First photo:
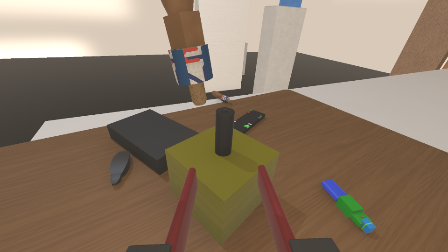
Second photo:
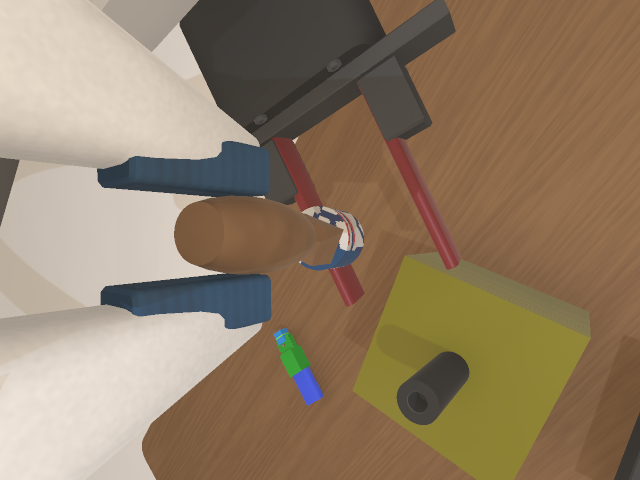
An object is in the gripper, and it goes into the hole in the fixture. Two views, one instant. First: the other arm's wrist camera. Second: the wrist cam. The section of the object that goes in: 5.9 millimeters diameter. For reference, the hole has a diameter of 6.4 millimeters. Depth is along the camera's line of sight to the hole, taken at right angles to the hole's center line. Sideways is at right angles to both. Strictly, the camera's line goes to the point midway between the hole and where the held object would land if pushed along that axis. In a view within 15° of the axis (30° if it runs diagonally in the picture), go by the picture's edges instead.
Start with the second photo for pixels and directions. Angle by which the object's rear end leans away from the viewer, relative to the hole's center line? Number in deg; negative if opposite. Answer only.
-10

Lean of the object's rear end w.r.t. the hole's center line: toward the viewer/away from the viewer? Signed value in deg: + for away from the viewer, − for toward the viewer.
-10

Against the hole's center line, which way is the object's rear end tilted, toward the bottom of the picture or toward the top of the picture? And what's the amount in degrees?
Down, 4°

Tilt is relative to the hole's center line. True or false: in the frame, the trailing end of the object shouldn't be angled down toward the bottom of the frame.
True
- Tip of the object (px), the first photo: (200, 103)
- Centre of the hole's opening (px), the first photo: (225, 111)
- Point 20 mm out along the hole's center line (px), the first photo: (226, 84)
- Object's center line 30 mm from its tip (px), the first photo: (181, 17)
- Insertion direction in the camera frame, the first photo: [-0.05, 0.86, 0.51]
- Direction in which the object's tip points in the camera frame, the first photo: [0.14, 0.87, 0.47]
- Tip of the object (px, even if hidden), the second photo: (349, 239)
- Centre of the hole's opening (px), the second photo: (417, 402)
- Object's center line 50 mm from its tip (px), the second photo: (238, 235)
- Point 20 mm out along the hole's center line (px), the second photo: (391, 428)
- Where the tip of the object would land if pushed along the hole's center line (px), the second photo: (392, 238)
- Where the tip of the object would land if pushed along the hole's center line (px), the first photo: (201, 157)

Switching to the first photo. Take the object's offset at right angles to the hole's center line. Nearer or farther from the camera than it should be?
nearer

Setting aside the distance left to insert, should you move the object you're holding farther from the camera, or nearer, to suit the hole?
Farther
